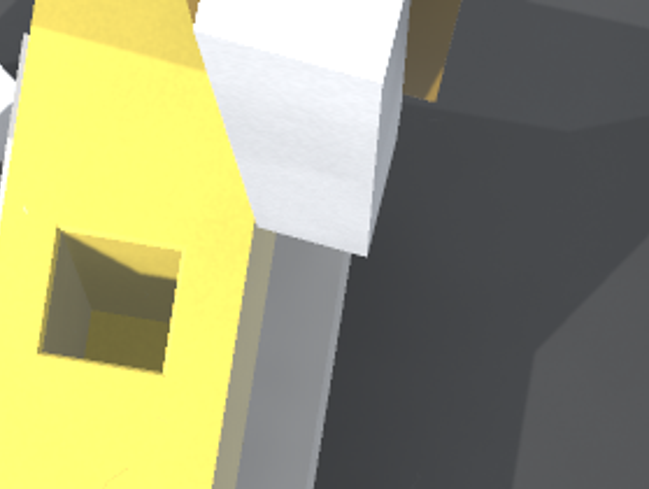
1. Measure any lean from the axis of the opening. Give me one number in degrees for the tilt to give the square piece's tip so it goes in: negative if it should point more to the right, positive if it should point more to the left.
+3°

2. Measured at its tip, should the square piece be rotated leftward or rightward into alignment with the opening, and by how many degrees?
Leftward, 3°

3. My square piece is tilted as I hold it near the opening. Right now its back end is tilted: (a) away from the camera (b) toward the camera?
b

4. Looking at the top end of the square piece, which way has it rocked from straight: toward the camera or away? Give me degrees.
Toward the camera, 12°

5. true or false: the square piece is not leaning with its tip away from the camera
false

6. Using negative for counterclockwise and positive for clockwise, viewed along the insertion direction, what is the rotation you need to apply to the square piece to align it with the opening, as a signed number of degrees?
-5°

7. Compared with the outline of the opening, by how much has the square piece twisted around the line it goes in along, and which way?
Clockwise, 5°.

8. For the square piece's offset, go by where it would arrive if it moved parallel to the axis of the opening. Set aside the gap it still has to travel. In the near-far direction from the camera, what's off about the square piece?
It's too far from the camera.

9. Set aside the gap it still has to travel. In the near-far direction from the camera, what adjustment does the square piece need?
Move it nearer the camera.

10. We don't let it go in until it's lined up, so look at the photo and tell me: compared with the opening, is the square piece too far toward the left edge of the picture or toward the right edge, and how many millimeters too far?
Toward the right edge, 29.7 mm

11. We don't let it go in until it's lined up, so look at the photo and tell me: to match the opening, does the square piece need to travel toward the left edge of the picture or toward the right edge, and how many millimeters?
Toward the left edge, 29.7 mm
